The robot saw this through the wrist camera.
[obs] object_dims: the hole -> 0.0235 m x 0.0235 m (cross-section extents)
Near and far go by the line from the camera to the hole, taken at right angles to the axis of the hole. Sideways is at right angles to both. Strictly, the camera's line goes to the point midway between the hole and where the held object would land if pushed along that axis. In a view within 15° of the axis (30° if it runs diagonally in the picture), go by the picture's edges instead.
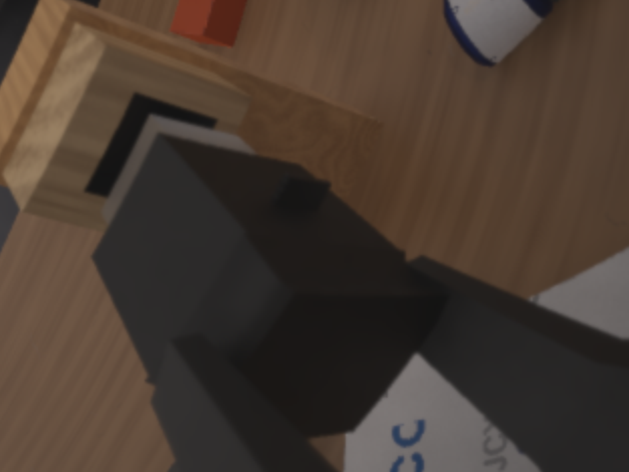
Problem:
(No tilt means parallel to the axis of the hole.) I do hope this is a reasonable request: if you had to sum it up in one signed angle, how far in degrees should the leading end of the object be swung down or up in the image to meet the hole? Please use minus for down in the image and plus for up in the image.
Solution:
-3.3°
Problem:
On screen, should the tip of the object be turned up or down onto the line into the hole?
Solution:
down
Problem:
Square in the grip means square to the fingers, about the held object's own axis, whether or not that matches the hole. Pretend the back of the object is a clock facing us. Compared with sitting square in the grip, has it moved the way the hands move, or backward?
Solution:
It has moved the way the hands move, 17.9°.
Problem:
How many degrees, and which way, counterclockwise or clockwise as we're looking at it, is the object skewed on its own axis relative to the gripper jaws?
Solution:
17.9 degrees clockwise
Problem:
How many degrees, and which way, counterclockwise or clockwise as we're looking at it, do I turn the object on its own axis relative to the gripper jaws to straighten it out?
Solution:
17.9 degrees counterclockwise
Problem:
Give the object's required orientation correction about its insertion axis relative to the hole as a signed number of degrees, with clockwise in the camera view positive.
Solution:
3.2°
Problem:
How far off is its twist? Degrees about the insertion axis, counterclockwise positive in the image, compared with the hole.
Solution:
+3.2
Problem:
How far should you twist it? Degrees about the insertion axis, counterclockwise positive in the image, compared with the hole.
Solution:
-3.2
